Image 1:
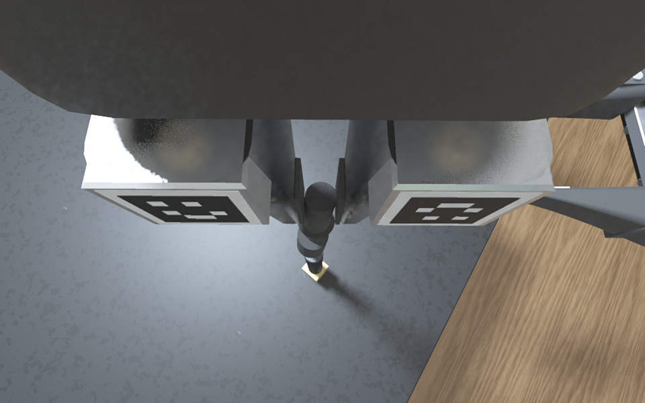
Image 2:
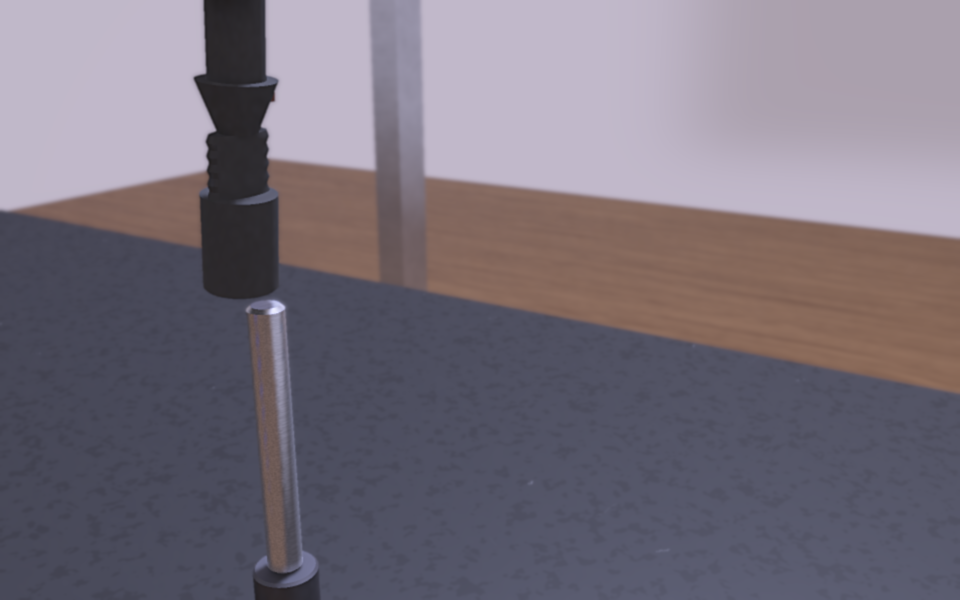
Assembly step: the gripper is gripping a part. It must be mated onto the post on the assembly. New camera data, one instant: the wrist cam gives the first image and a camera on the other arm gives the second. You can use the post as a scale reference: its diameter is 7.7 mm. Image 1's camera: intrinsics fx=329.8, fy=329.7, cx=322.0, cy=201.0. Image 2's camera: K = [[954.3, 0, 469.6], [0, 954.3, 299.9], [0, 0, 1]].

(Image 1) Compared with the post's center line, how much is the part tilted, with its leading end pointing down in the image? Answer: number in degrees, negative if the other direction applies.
4
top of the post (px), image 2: (265, 304)
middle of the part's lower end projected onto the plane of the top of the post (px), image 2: (243, 304)
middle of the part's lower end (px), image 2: (241, 285)
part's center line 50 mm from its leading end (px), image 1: (317, 213)
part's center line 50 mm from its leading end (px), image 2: (235, 26)
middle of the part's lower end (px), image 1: (311, 244)
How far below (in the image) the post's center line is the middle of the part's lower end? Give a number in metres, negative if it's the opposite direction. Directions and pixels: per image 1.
0.0045
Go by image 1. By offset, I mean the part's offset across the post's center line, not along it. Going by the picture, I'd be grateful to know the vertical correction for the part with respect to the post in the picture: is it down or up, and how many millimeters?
Up, 4.5 mm
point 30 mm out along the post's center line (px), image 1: (310, 224)
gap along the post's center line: 0.0039 m
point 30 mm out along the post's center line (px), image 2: (253, 155)
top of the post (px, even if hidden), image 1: (311, 237)
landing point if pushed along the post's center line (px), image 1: (311, 245)
